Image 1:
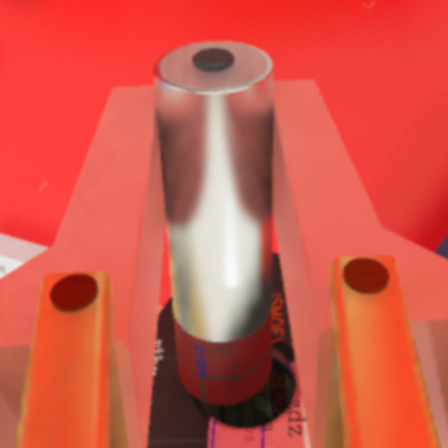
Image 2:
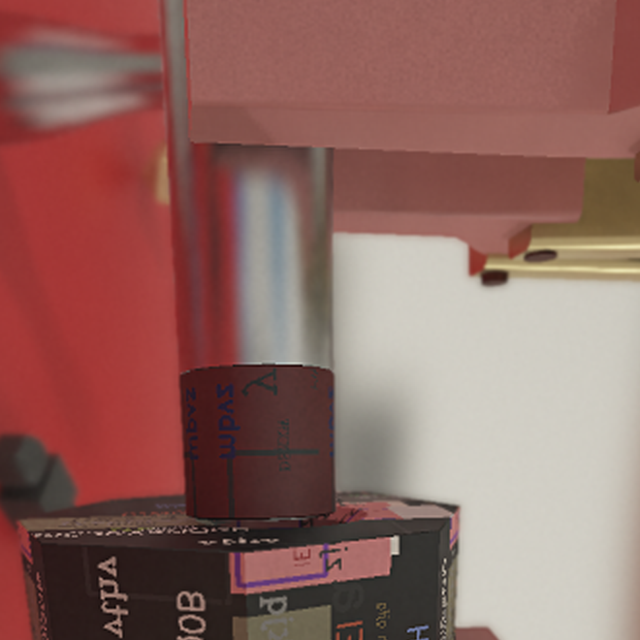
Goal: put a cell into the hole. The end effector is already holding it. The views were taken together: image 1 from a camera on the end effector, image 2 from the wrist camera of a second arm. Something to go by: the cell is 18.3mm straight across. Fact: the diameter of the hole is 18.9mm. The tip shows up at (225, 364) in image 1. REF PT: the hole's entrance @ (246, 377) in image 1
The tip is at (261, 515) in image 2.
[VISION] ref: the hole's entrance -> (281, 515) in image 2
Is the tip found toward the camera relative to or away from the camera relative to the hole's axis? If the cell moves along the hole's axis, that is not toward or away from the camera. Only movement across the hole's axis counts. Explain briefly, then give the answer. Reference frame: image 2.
Image 2: tip at (261, 515), hole at (281, 515)
Image 1: tip at (225, 364), hole at (246, 377)
Let g be the gap along the axis, d the offset away from image 2's camera, and s the offset to the right in image 2
s ≈ -2.5 mm
In image 2 it looks 0.0 mm out along the axis: 0.99 g + 0.13 d = 0.0
In image 1 it looks -3.9 mm across the axis (right is positive): 0.99 d - 0.16 s = -3.9
Solving: g = 0.6 mm, d = -4.3 mm
Answer: Toward
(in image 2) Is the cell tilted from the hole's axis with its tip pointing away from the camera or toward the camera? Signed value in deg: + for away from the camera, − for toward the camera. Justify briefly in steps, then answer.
Tip at (261, 515)
30 mm back along its center line: (252, 247)
If it were straight, that would be at (252, 243)
The difference has a component of 3.7 px away from the camera
At about 2.06 px/mm, that's 3.7 / 2.06 = 1.8 mm
Its back end leans asin(1.8 / 30) = 3° that way, so its tip points toward the camera
Answer: -3
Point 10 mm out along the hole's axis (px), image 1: (242, 339)
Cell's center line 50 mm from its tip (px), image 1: (216, 147)
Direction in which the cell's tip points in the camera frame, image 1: [0.01, 0.90, 0.44]
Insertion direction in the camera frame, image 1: [0.07, 0.90, 0.43]
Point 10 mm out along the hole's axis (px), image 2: (279, 434)
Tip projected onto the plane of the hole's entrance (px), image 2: (261, 520)
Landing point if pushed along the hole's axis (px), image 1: (225, 366)
